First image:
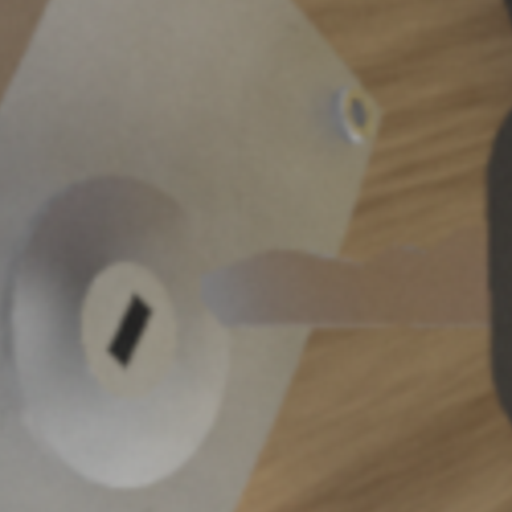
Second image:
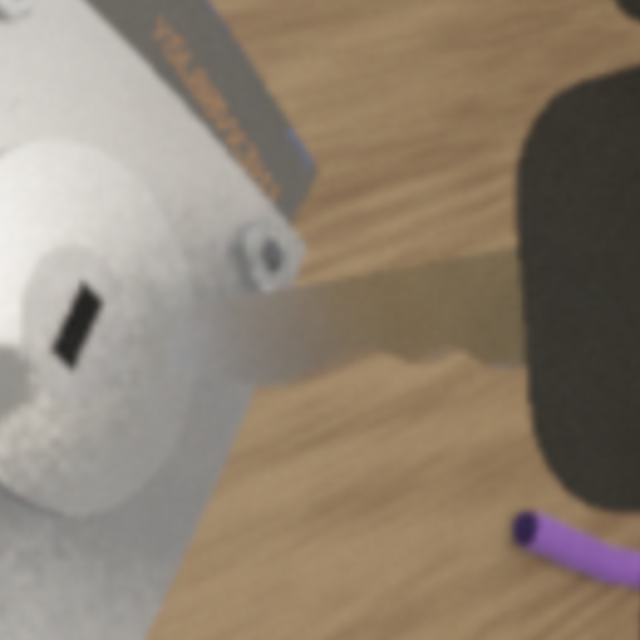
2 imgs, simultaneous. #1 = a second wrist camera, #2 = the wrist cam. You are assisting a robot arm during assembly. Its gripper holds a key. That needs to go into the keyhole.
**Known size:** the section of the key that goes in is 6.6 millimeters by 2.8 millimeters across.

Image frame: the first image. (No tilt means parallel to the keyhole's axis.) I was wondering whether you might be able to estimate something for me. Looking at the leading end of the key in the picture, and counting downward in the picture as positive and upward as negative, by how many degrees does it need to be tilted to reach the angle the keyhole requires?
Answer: +2°
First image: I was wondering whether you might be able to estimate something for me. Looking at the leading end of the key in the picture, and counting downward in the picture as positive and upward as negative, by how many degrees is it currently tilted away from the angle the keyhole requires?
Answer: -2°
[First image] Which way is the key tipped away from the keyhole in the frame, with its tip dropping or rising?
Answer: rising
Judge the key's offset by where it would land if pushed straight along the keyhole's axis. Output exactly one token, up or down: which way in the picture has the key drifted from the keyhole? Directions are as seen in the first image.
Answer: up
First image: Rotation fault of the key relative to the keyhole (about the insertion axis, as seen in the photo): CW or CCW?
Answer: CCW
